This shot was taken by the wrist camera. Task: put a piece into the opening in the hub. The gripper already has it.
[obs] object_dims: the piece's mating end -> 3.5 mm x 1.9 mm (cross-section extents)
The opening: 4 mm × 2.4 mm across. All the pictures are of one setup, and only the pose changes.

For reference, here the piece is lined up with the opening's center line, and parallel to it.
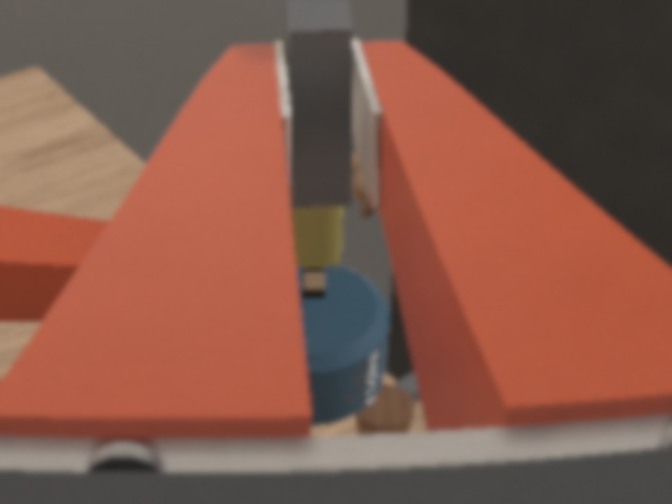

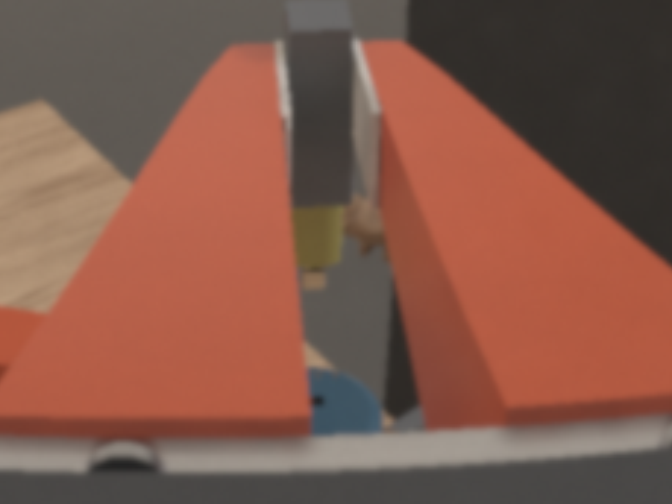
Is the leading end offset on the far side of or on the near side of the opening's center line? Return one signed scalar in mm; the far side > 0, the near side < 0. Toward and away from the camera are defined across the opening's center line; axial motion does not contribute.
0.7
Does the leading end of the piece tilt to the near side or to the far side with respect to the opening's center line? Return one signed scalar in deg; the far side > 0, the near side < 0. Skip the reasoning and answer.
0
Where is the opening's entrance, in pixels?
(313, 401)
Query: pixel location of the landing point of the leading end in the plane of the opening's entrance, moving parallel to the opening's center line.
(309, 398)
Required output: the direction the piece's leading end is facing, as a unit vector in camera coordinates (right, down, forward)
[0.04, 0.86, 0.51]

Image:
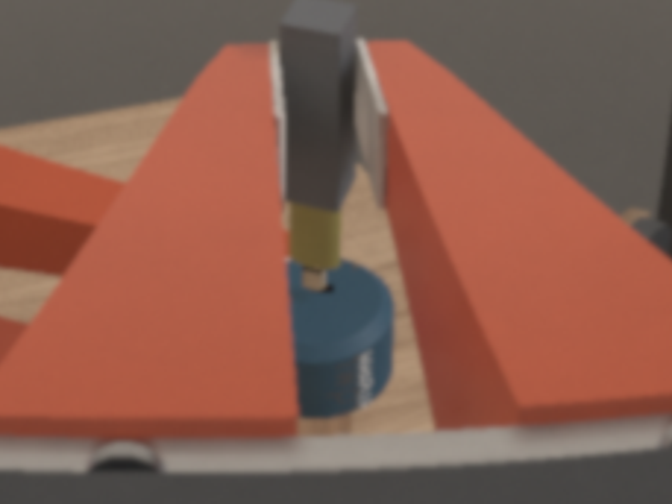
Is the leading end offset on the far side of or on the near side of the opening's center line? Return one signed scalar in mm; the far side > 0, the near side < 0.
-1.6
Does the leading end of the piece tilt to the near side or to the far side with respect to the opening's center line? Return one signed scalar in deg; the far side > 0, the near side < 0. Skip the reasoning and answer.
2
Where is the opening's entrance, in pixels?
(322, 287)
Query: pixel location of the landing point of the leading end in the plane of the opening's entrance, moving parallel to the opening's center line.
(313, 294)
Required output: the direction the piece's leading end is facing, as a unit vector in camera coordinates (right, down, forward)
[0.04, 0.86, 0.51]

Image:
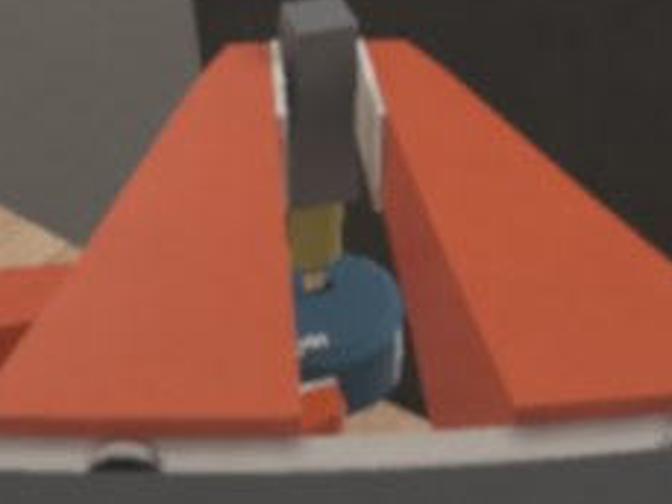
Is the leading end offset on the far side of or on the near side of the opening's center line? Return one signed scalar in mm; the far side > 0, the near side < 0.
0.2
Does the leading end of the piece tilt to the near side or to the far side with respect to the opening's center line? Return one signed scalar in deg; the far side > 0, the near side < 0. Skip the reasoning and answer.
-1
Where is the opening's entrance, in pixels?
(321, 286)
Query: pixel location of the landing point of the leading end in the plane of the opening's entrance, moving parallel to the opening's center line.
(313, 286)
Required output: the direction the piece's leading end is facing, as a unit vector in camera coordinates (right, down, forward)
[0.04, 0.86, 0.51]

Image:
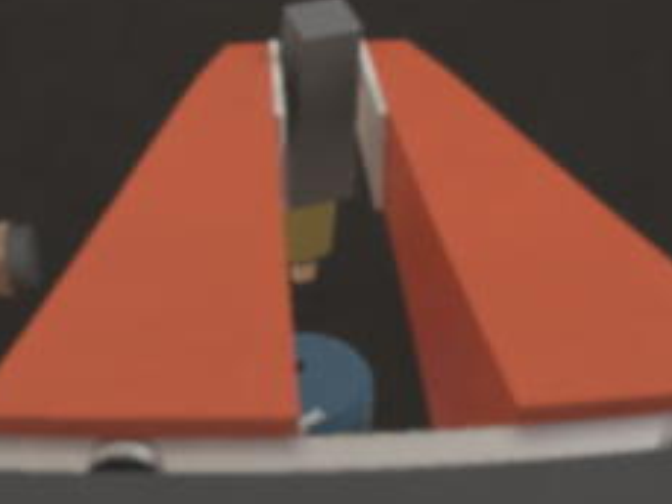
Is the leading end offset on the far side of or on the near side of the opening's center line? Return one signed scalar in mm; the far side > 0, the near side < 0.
-2.0
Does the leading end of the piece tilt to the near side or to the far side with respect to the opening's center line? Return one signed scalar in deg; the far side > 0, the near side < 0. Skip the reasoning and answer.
3
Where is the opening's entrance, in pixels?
(294, 368)
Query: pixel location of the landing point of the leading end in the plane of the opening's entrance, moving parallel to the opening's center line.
(301, 376)
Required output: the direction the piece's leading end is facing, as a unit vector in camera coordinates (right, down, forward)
[0.00, 0.83, 0.56]

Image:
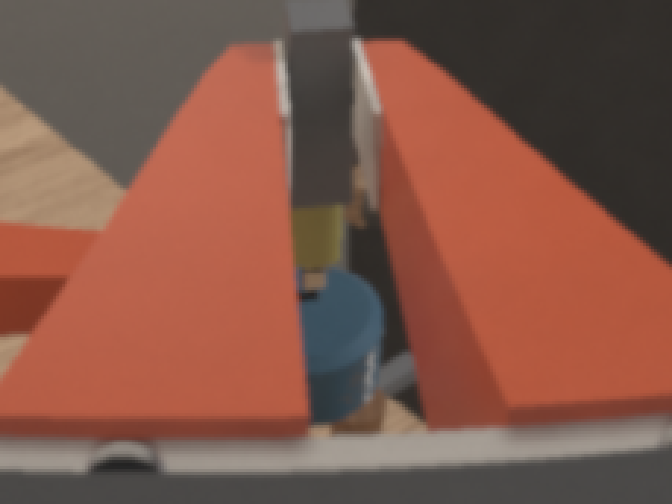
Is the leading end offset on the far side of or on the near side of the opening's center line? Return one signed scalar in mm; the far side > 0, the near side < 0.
-0.3
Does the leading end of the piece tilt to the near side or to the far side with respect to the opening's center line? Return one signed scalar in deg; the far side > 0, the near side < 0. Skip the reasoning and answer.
0
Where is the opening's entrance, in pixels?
(306, 295)
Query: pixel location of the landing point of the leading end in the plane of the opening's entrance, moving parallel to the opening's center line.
(312, 297)
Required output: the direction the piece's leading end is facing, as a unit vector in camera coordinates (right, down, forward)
[0.04, 0.86, 0.51]

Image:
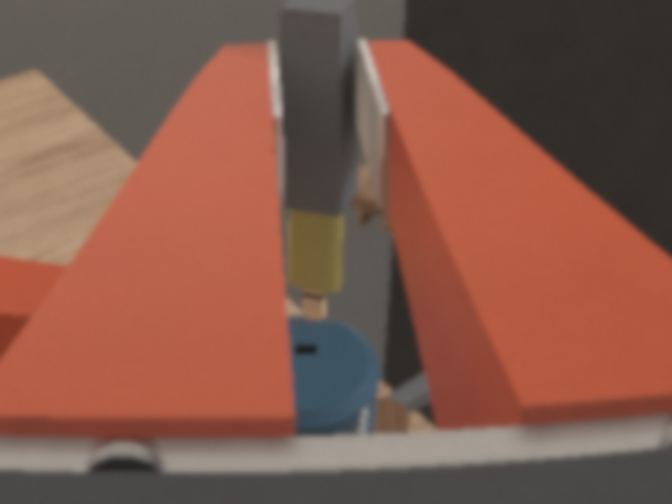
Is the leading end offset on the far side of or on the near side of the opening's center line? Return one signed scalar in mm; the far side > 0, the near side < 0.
-5.6
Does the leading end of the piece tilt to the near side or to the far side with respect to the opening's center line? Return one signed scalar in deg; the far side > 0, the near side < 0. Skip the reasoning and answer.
-13
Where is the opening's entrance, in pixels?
(305, 349)
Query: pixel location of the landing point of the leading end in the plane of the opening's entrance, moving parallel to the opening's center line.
(311, 374)
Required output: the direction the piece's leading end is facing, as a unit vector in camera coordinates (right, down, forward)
[0.02, 0.95, 0.31]

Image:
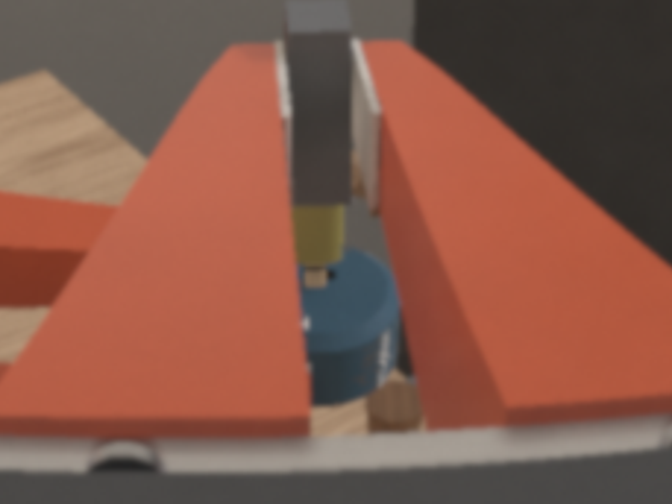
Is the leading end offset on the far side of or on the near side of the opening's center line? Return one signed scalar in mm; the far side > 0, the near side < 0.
-2.0
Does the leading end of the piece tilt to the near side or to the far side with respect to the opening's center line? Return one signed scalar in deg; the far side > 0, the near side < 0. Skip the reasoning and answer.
1
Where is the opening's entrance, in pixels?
(324, 275)
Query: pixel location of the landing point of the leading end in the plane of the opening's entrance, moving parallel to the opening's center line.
(315, 283)
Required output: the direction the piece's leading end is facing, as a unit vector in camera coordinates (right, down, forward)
[0.05, 0.85, 0.52]
